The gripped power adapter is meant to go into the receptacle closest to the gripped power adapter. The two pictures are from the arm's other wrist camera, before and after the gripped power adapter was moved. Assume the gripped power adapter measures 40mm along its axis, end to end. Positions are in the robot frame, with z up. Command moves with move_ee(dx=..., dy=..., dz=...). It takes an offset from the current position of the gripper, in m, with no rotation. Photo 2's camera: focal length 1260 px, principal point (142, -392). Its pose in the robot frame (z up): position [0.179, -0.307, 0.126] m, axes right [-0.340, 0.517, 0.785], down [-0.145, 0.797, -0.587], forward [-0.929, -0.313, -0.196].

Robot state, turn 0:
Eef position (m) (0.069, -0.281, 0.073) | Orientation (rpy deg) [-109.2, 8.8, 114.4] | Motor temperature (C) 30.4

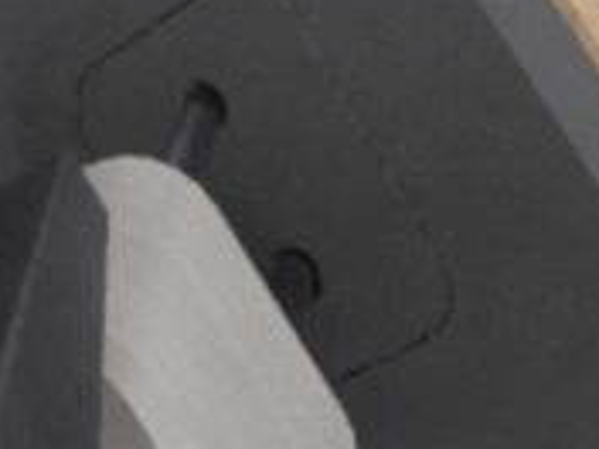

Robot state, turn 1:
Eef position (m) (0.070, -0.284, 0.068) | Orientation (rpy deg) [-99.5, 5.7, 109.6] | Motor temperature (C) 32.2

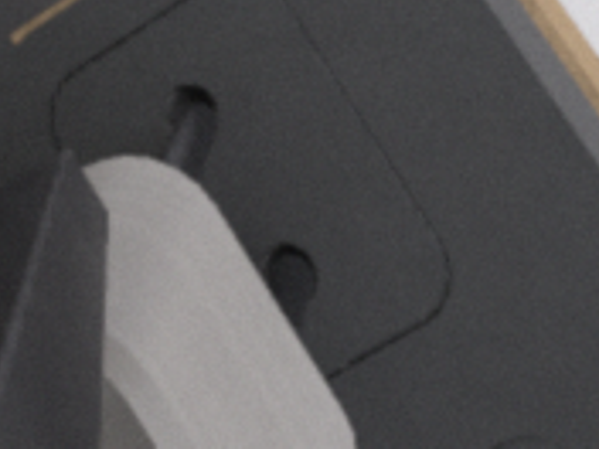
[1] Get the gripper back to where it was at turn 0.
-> move_ee(dx=-0.001, dy=0.003, dz=0.005)
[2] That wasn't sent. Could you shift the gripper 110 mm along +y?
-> move_ee(dx=0.000, dy=0.110, dz=0.000)
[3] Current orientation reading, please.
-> [-99.5, 5.7, 109.6]
